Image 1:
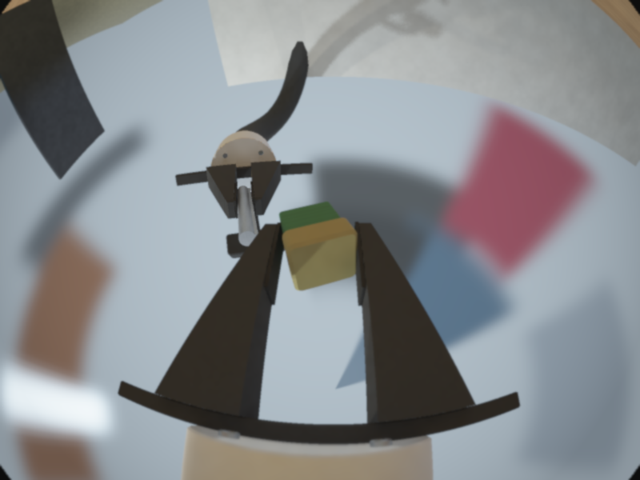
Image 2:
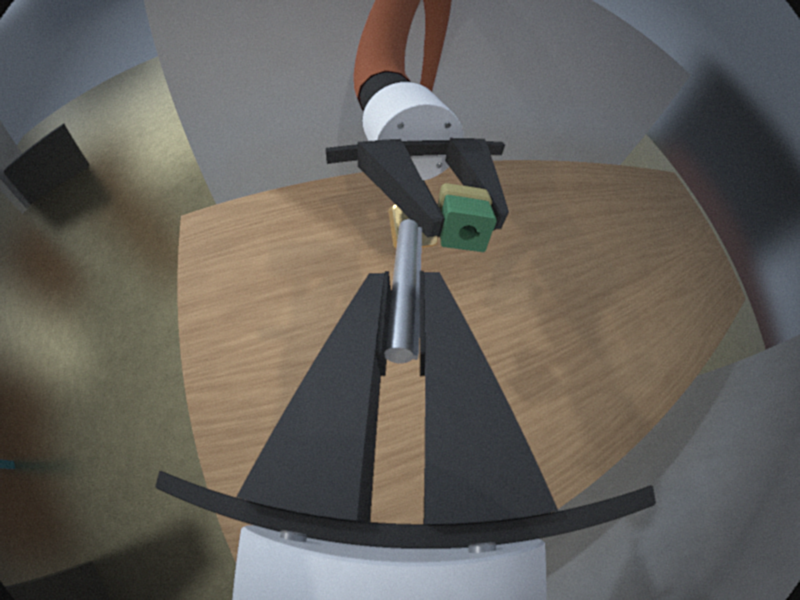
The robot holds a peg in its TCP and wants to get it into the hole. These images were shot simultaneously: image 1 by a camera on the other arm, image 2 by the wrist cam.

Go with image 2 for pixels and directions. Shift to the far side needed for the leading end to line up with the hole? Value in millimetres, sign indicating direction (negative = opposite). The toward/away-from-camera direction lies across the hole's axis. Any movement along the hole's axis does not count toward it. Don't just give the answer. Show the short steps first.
Image 2: leading end at (408, 227), hole at (468, 233)
Image 1: leading end at (247, 238), hole at (307, 226)
Let g be the gap along the axis, d the offset away from image 2's camera, and s the offset to the right in image 2
s ≈ -28.3 mm
In image 2 it looks -8.5 mm out along the axis: 0.58 g + 0.8 d + 0.13 s = -8.5
In image 1 it looks -30.3 mm across the axis (right is positive): 0.51 d + 0.86 s = -30.3
Solving: g = 7.8 mm, d = -11.7 mm
Final answer: 11.7

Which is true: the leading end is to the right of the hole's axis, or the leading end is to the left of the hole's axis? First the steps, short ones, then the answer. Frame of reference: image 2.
Leading end at (408, 227), hole at (468, 233)
Gap along the axis ≈ 7.7 mm
Pushed straight in, it lands at (409, 218)
Its miss has a component of 57.4 px left
Scale that way ≈ 2.03 px/mm
Offset = 57.4 / 2.03 = 28.3 mm
Final answer: left

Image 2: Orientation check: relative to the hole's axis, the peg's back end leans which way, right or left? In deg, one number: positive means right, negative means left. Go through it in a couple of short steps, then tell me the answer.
Leading end at (408, 227)
50 mm back along its center line: (402, 307)
If it were straight, that would be at (405, 309)
The difference has a component of 2.7 px left
At about 2.89 px/mm, that's 2.7 / 2.89 = 0.9 mm
Its back end leans asin(0.9 / 50) = 1° that way, so its leading end points right
Final answer: -1
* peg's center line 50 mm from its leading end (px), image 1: (243, 200)
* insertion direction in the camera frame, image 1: [0.29, 0.54, -0.79]
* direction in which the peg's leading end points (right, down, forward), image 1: [0.31, 0.53, -0.79]
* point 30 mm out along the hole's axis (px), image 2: (476, 273)
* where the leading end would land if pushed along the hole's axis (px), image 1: (248, 247)
